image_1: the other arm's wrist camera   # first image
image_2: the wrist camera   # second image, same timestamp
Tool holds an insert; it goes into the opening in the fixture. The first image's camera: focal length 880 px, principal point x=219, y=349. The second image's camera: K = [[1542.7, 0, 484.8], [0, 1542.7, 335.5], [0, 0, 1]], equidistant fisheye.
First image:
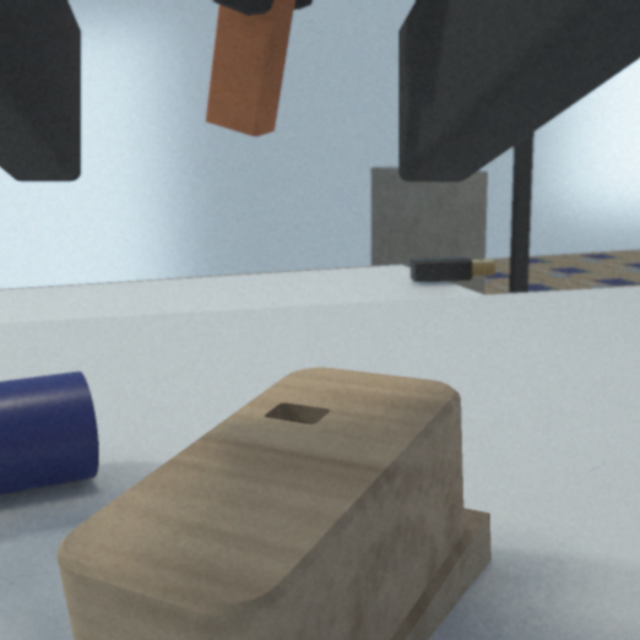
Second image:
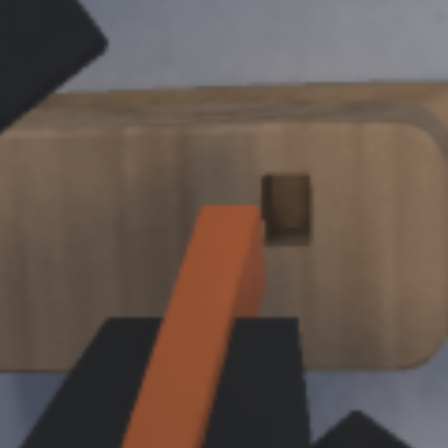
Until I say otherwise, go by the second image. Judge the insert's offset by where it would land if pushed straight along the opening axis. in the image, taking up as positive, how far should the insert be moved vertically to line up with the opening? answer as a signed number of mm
-5 mm
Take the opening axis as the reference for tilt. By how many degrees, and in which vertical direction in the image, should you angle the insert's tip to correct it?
17° down
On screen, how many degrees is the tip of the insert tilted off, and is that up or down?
17°, up
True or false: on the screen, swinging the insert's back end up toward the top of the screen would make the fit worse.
False
